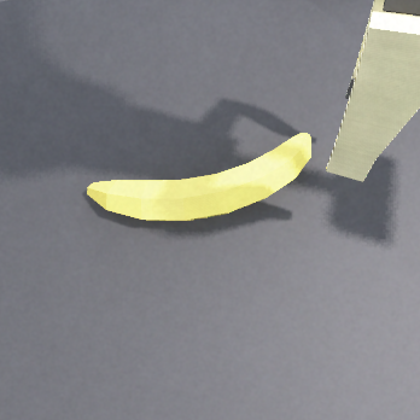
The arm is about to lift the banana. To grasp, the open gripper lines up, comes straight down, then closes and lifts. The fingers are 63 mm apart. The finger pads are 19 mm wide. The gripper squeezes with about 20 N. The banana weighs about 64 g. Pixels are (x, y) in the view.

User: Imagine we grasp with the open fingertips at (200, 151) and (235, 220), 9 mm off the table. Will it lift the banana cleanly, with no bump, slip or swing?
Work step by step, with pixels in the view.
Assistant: Way in: clear.
The fingers overlap it by 16 mm from their tips.
Width at the pads: 29 mm
Once gripped, the pads press on it about 5° from head-on.
Weight: about 64 g
Center of mass: (217, 184), 8 mm horizontally from the middle of where it's gripped
The pads can hold that.
Answer: Yes.
